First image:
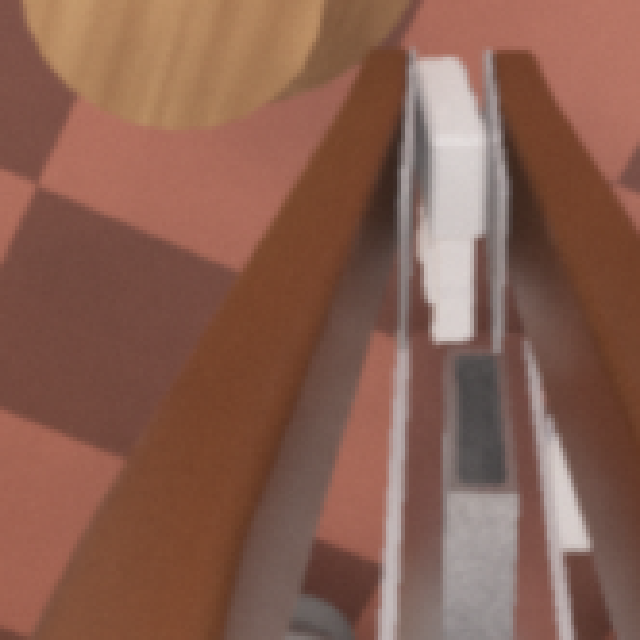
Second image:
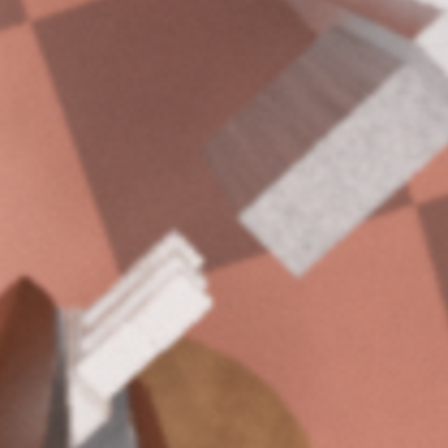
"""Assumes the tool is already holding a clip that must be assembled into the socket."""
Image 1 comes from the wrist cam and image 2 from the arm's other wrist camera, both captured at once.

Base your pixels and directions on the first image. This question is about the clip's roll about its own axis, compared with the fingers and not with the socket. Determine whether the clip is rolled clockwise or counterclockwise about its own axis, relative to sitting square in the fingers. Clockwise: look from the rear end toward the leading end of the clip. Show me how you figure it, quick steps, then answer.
Across its leading end, its midline runs from [425, 295] to [461, 292]
Square in the fingers, that would run from [425, 293] to [461, 294]
So it's rolled about 8° counterclockwise
Answer: counterclockwise
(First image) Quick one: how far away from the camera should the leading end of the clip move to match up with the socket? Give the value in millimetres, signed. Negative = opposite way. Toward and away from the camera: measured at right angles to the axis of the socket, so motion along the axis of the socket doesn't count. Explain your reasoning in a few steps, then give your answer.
The first image: leading end at [443, 293], socket at [479, 413]
The second image: leading end at [191, 264], socket at [243, 207]
Let g be the gap along the axis, d the offset away from the first image's camera, and s the offset to the right in the first image
s ≈ -6.2 mm
In the first image it looks 16.6 mm out along the axis: 0.74 g + 0.67 d + 0.02 s = 16.6
In the second image it looks 10.7 mm out along the axis: 1.0 g - 0.08 d + 0.03 s = 10.7
Solving: g = 11.8 mm, d = 11.9 mm
Answer: -11.9
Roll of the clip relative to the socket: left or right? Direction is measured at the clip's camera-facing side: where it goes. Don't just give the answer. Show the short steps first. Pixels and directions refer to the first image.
Across its leading end, its midline runs from [425, 295] to [461, 292]
Matched to the socket, that would run from [425, 293] to [461, 294]
So it's rolled about 8° right
Answer: right
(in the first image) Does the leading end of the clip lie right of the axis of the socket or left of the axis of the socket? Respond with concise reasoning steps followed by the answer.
Leading end at [443, 293], socket at [479, 413]
Gap along the axis ≈ 11.8 mm
Pushed straight in, it lands at [442, 356]
Its miss has a component of 38.7 px left
Scale that way ≈ 6.2 px/mm
Offset = 38.7 / 6.2 = 6.2 mm
Answer: left
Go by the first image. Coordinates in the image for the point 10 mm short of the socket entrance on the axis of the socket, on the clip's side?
[481, 357]
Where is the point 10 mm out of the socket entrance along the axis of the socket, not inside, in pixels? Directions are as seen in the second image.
[185, 260]
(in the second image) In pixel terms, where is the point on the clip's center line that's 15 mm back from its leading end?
[114, 335]
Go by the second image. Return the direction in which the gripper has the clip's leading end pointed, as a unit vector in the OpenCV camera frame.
[0.71, -0.69, -0.13]
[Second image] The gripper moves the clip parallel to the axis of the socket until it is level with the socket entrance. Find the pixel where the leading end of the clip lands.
[254, 207]
